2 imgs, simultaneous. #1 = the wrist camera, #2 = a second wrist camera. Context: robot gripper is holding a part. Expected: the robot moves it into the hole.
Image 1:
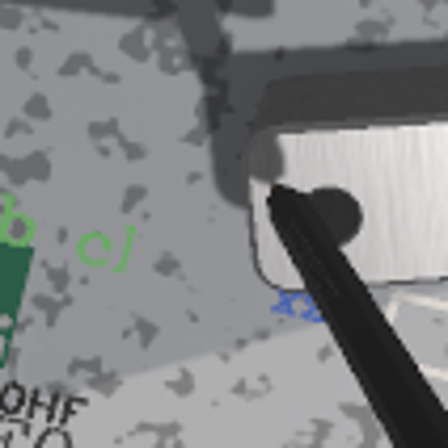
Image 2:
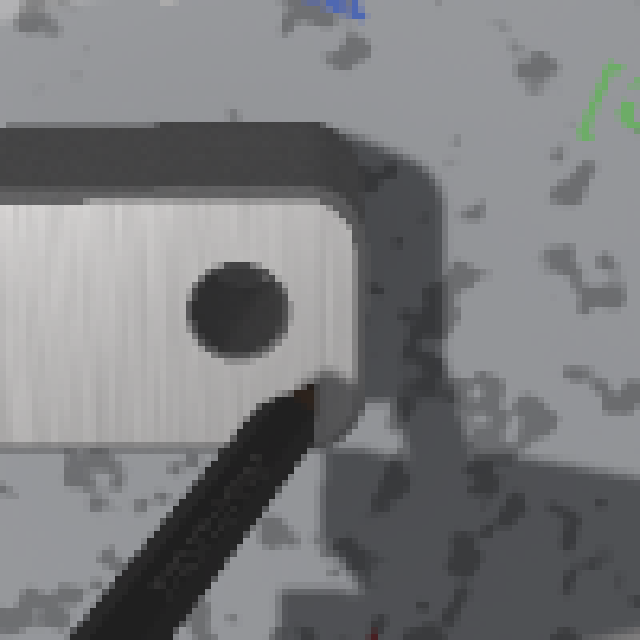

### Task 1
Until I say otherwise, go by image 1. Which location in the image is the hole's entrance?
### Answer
(329, 217)

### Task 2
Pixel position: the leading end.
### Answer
(273, 184)

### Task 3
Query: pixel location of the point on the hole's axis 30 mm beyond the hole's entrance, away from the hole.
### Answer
(319, 281)

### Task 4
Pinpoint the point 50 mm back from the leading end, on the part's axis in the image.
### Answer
(330, 279)

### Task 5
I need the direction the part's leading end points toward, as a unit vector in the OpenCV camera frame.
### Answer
[-0.34, -0.24, 0.91]

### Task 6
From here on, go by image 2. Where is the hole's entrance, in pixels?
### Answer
(238, 312)

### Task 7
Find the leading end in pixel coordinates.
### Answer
(315, 386)

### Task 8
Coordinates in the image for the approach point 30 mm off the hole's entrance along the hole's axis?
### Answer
(229, 396)

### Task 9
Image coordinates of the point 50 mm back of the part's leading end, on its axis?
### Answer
(183, 556)

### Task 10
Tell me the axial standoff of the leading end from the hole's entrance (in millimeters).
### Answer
3.0 mm

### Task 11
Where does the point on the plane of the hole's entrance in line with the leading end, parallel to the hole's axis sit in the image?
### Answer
(315, 378)

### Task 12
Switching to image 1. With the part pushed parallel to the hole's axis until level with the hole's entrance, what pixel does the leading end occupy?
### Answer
(275, 179)

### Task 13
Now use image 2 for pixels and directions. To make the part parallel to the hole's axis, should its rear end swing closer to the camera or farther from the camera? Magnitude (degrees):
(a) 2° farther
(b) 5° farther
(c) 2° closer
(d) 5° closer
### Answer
c

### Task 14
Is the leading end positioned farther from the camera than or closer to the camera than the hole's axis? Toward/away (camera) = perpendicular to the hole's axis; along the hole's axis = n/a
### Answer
farther

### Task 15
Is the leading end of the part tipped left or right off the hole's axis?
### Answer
right

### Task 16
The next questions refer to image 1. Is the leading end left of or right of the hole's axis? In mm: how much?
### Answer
left, 10.1 mm

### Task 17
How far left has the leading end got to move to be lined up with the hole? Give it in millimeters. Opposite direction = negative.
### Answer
-10.1
